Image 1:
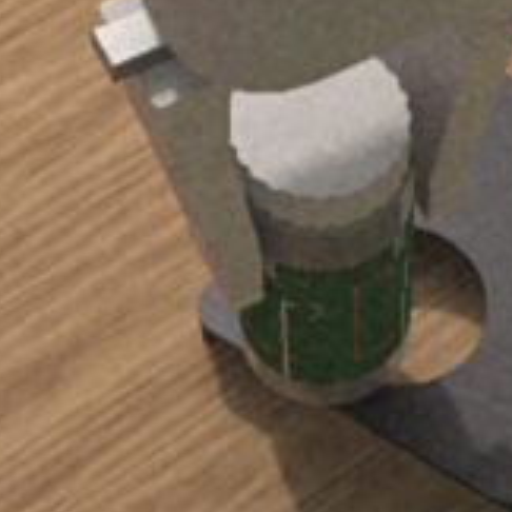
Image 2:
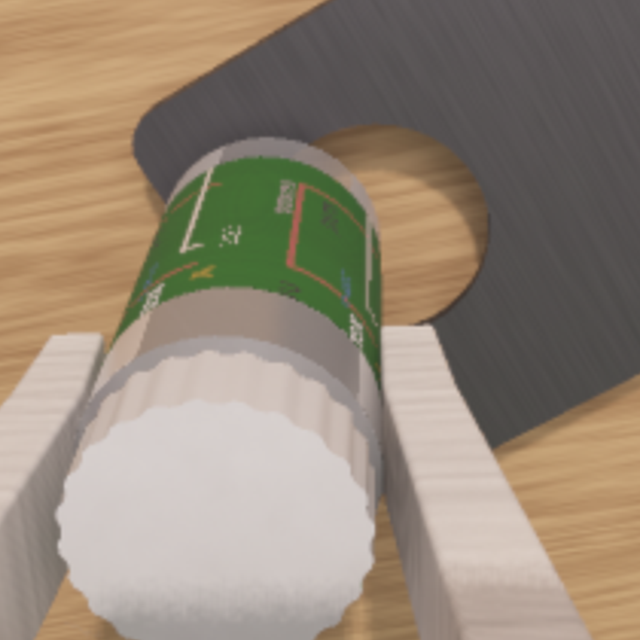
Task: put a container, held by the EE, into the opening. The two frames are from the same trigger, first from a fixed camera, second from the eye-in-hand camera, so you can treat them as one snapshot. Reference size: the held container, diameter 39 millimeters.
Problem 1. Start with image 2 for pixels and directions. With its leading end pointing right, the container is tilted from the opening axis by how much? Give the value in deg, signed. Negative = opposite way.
+1
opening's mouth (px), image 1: [397, 303]
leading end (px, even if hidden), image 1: [325, 330]
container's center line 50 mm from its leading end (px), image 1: [321, 224]
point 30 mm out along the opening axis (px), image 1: [400, 239]
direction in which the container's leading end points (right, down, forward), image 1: [0.05, 0.60, 0.80]
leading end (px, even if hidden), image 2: [272, 238]
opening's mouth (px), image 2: [375, 234]
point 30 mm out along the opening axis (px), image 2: [378, 302]
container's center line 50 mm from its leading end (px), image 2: [248, 366]
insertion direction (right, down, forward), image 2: [-0.02, -0.43, 0.90]
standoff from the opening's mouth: 2.0 mm
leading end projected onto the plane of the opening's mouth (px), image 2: [273, 234]
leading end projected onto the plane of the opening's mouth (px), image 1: [325, 334]
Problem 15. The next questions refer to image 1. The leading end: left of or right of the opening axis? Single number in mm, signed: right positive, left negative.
-16.5
